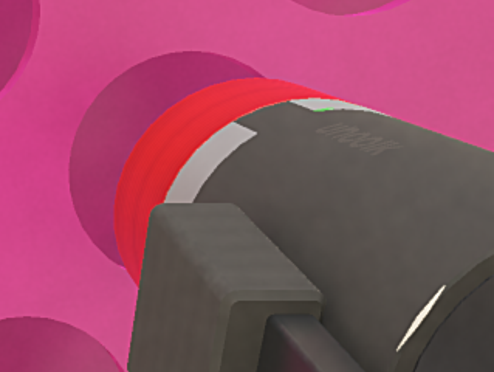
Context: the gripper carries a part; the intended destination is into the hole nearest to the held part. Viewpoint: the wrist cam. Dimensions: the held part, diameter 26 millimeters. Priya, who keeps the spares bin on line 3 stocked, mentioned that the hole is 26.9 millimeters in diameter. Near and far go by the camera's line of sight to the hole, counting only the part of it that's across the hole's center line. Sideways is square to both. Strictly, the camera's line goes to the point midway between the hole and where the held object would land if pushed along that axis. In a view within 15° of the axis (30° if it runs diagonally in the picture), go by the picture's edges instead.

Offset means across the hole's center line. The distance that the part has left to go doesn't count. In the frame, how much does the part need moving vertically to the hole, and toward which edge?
1.6 mm, toward the top edge
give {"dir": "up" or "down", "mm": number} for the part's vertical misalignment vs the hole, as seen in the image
{"dir": "down", "mm": 1.6}
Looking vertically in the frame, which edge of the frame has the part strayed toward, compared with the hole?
The bottom edge
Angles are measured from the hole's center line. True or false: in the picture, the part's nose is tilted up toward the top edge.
True
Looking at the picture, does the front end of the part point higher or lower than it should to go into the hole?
higher
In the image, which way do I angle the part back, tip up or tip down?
Tip down
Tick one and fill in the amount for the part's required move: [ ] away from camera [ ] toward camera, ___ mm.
Away from camera, 1.0 mm
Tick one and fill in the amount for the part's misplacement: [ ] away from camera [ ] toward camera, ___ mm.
Toward camera, 1.0 mm
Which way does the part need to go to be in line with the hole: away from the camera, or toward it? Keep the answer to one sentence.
It needs to go away from the camera.
